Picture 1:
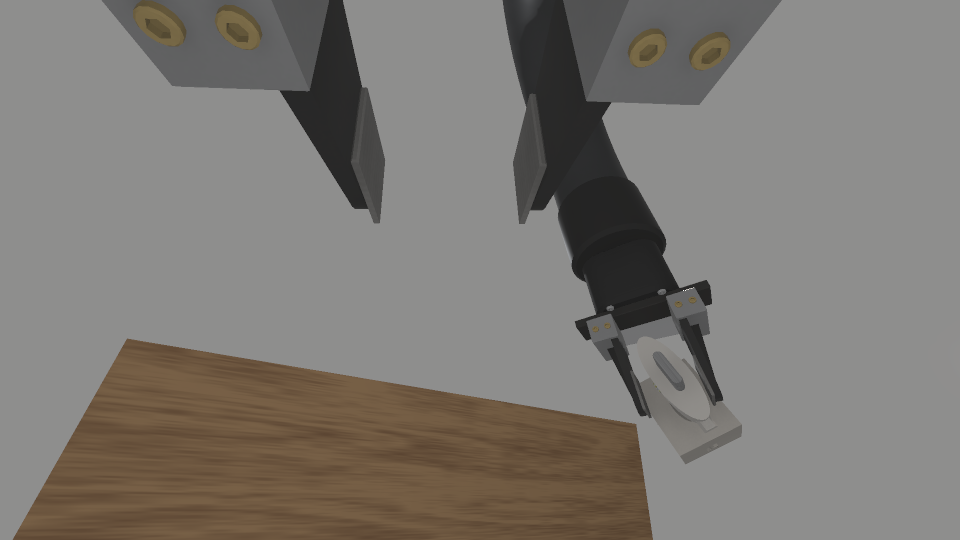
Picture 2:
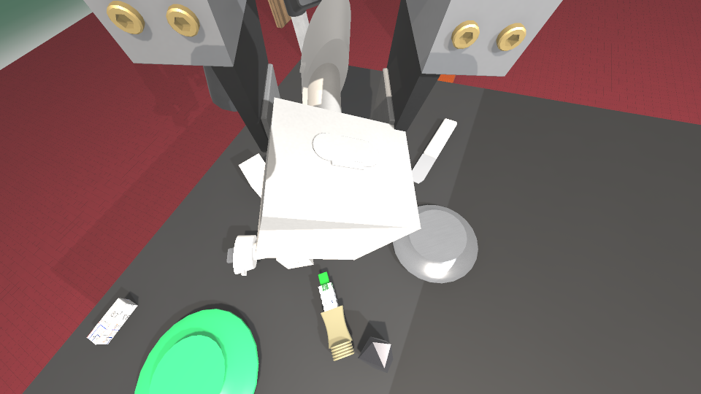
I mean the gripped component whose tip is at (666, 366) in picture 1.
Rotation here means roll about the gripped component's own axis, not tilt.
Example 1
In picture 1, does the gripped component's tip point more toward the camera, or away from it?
Toward
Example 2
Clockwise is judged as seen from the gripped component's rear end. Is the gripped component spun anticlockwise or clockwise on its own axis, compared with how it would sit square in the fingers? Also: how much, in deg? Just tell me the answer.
16° clockwise
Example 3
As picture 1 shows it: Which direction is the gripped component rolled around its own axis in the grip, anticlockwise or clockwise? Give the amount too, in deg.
16° anticlockwise
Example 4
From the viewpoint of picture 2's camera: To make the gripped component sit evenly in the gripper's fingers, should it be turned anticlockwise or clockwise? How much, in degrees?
16° anticlockwise
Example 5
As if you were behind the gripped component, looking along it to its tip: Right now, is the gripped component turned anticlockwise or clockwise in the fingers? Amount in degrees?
16° clockwise
